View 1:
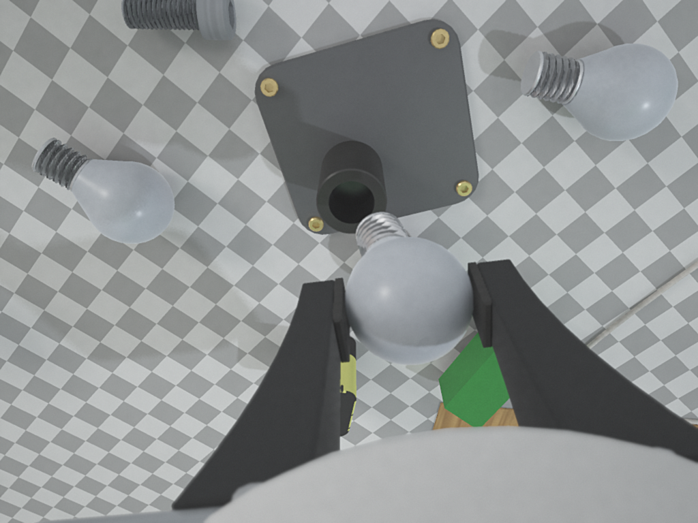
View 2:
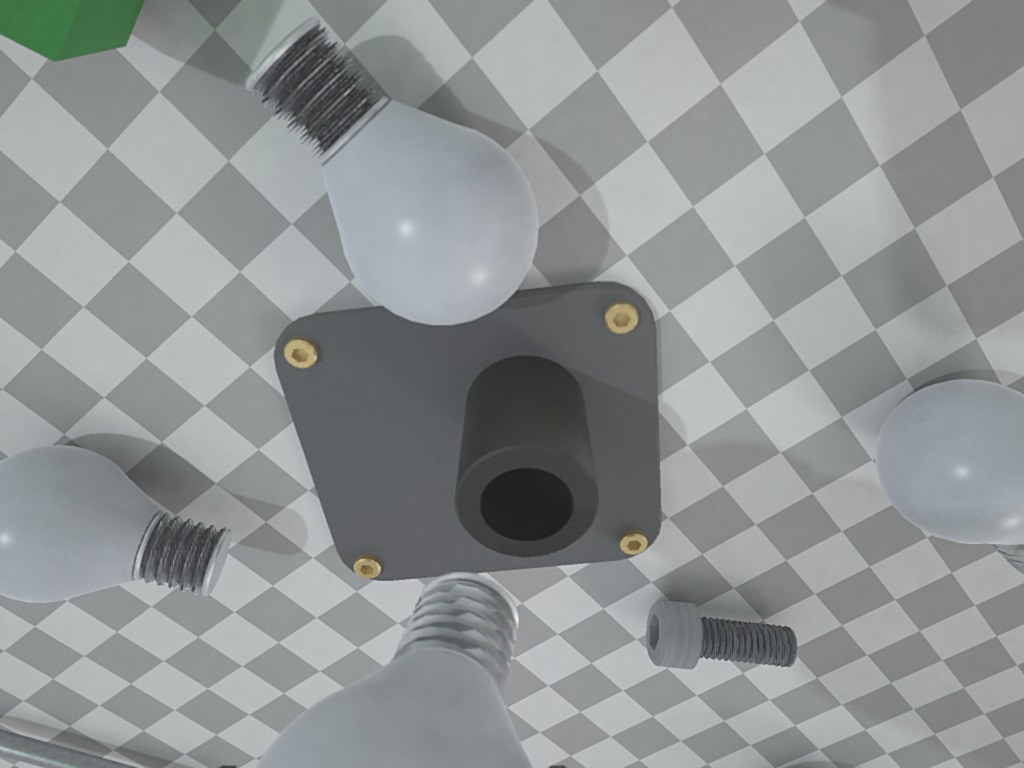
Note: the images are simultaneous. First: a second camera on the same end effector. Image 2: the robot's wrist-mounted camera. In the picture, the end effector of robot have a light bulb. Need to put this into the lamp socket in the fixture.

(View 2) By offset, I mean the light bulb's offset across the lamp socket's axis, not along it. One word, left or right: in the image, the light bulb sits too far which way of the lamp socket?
left
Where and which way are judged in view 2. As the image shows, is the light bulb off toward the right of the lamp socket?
No
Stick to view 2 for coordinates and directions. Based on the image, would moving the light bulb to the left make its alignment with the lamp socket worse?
Yes
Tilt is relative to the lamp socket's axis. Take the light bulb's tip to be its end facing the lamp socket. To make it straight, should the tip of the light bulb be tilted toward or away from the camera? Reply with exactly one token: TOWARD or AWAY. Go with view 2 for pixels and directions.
TOWARD
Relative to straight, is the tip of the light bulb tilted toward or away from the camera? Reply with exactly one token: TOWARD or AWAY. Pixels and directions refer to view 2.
AWAY
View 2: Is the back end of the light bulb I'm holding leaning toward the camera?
Yes.
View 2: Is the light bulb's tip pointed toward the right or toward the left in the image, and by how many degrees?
Toward the right, 10°
